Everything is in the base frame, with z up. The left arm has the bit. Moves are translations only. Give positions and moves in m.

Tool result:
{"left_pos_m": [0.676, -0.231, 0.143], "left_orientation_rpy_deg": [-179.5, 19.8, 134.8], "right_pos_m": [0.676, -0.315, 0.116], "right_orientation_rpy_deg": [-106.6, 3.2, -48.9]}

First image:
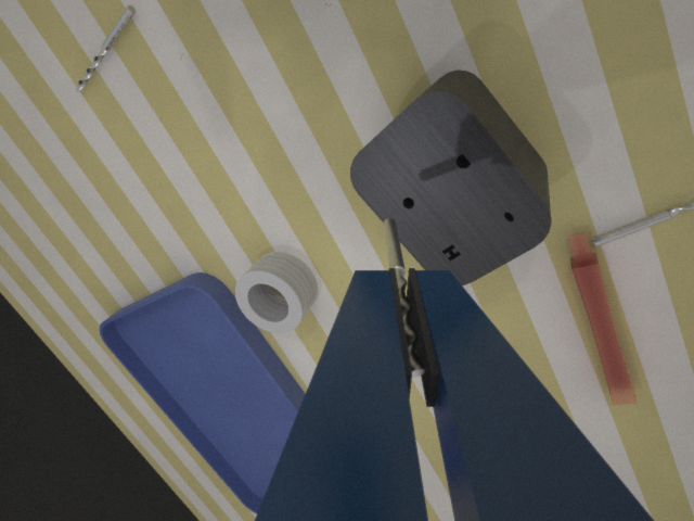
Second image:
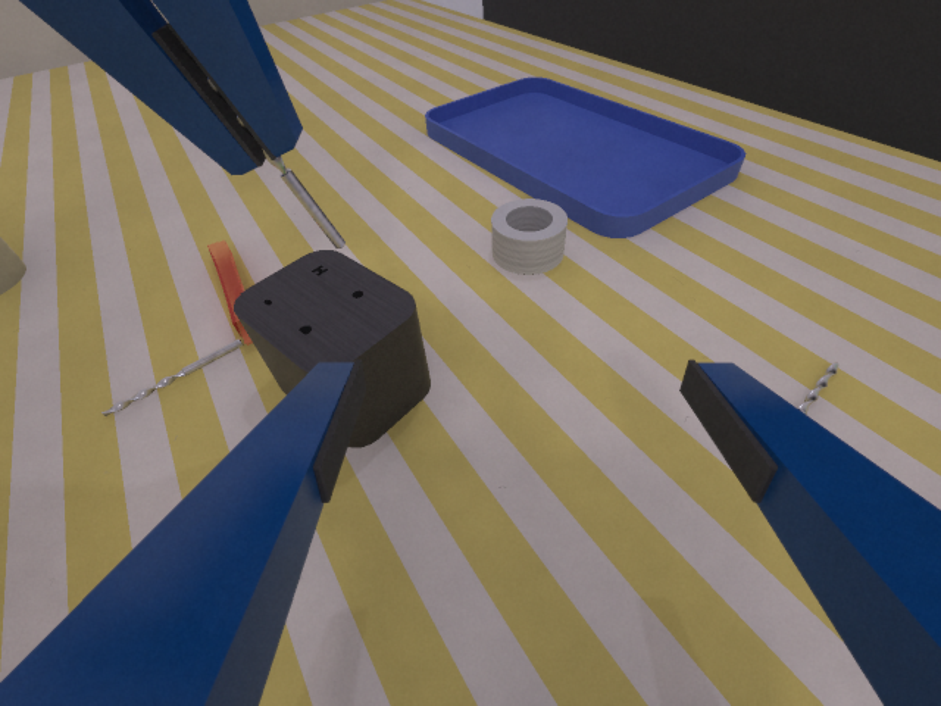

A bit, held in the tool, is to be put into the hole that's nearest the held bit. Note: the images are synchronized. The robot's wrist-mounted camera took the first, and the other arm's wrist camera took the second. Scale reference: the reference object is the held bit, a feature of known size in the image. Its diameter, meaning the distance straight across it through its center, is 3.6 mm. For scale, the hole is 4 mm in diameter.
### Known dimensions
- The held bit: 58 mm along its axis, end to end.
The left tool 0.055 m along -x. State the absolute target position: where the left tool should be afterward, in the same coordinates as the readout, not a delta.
[0.621, -0.231, 0.143]

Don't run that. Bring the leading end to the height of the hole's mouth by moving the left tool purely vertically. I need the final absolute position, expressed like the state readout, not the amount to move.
[0.676, -0.231, 0.121]
